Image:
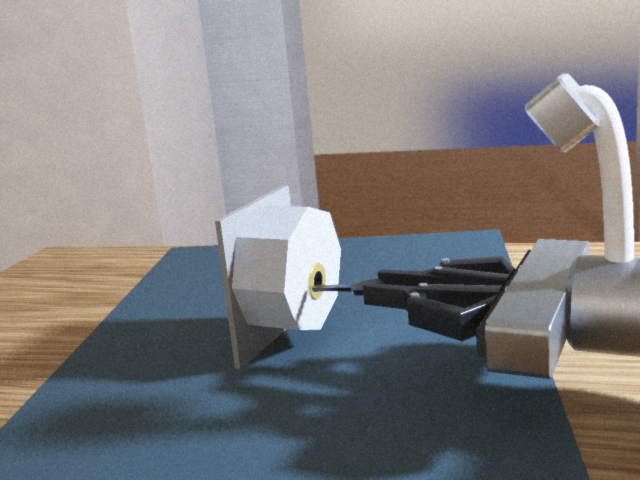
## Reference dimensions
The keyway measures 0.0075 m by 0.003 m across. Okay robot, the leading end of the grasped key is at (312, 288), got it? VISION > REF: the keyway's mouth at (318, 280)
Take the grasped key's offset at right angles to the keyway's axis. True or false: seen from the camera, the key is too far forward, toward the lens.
True
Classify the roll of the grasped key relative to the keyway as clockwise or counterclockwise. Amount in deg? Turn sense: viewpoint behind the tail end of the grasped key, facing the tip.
Unclear from this view: somewhere between 22 degrees clockwise and 21 degrees counterclockwise. A closer look or another angle would help.
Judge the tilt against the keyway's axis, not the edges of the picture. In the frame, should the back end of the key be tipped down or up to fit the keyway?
down
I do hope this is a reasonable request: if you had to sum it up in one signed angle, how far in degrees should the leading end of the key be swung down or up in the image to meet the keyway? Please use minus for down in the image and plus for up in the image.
+4°
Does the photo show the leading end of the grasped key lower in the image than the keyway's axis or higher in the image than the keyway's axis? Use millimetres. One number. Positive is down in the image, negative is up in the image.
4.8
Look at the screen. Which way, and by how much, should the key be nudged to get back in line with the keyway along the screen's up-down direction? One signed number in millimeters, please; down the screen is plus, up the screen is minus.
-4.8 mm
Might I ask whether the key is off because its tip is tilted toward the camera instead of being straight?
No
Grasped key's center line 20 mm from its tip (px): (337, 287)
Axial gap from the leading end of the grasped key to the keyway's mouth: 2.2 mm
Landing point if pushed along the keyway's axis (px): (309, 287)
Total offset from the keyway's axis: 12.8 mm
